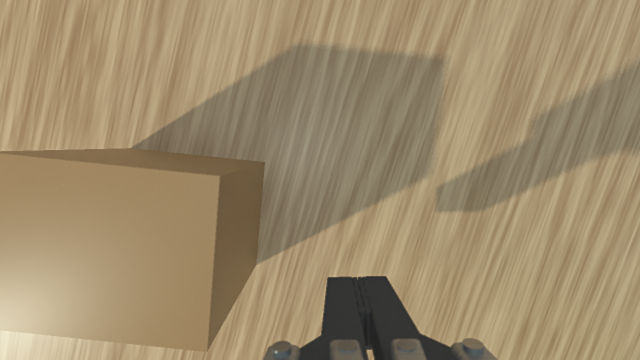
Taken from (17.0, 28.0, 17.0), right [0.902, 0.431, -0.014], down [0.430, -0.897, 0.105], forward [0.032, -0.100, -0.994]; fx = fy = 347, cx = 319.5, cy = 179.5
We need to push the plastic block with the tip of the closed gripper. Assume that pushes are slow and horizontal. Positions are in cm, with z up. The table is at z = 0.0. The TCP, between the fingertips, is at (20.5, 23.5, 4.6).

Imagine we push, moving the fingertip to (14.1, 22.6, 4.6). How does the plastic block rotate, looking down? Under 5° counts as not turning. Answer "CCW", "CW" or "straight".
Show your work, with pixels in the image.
The push goes from (357, 292) to (190, 243).
In the image, it goes mostly left.
The center of mass is at (159, 224). Projected to the push's height, it's at (147, 230).
The push's line passes through the center of mass.
Pushing left, through the center of mass, slides it with almost no turn.
Answer: straight
